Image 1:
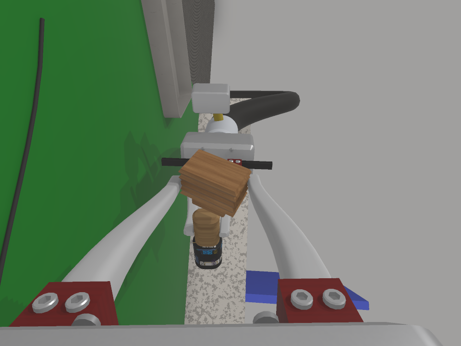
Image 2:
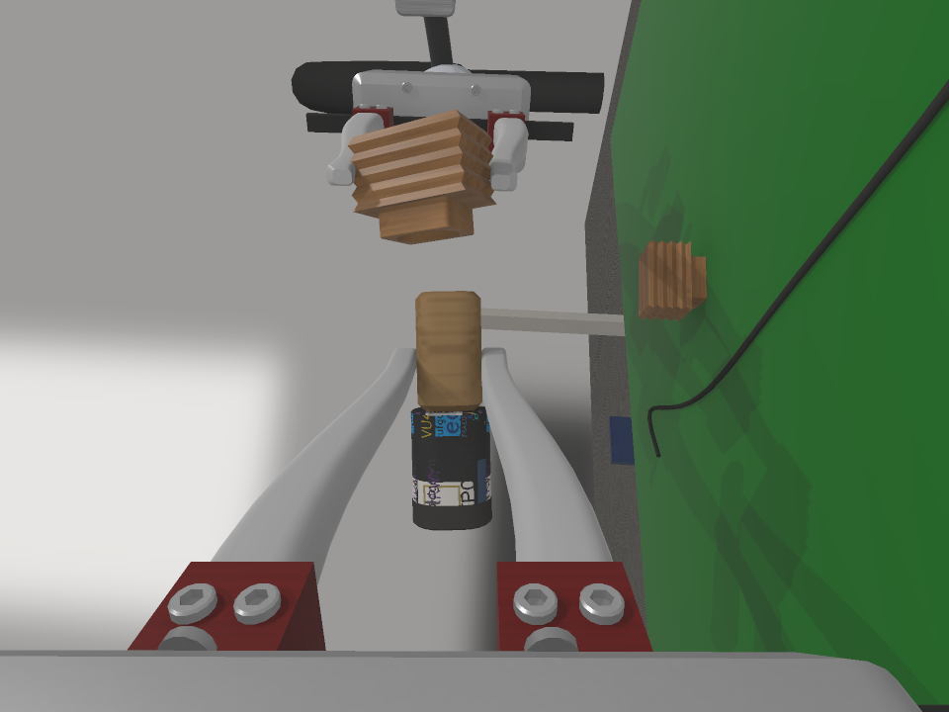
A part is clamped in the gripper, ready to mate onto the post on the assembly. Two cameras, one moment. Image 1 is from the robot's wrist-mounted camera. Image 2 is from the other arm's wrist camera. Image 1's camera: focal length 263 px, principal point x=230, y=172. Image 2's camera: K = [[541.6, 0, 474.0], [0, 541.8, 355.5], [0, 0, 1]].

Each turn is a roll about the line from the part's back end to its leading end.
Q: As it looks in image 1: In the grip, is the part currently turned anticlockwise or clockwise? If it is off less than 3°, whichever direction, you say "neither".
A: Clockwise
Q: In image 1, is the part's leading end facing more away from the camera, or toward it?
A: Away
